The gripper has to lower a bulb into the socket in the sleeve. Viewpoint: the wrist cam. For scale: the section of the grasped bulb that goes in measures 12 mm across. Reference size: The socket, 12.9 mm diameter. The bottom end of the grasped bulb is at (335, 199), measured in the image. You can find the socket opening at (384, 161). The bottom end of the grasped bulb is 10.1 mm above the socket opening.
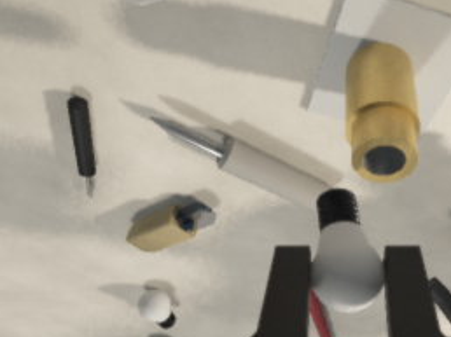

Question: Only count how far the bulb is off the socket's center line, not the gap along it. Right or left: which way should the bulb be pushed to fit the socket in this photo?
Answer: It should be pushed to the right.

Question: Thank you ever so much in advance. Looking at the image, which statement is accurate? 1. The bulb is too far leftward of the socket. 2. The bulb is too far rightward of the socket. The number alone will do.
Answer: 1

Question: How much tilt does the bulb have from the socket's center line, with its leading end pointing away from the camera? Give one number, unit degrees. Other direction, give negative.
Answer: -3

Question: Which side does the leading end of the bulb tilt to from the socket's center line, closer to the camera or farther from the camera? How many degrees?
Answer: closer, 3 degrees

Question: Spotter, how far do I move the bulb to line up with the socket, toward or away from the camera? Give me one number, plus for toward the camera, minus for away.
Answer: +5 mm

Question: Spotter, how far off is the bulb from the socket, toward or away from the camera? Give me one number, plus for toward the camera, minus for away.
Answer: -5 mm
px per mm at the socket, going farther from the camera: 2.4
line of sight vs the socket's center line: 46 degrees
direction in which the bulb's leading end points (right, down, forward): [-0.13, -0.81, 0.57]
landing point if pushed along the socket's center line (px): (336, 174)
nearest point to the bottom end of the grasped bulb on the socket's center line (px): (385, 186)
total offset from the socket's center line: 15 mm
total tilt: 9 degrees
